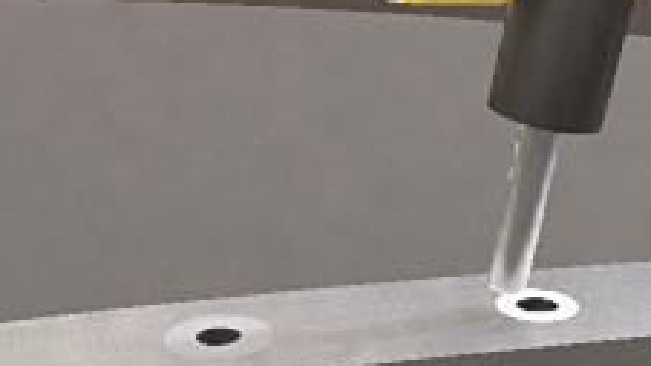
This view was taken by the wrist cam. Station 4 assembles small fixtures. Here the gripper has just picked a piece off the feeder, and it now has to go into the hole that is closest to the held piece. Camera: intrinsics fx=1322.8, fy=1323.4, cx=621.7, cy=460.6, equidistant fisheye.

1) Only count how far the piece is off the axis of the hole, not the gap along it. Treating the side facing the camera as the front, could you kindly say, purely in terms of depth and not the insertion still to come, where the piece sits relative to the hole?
In front of it

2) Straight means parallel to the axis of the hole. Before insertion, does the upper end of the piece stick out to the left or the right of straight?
right

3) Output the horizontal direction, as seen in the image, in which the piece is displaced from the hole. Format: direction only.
left
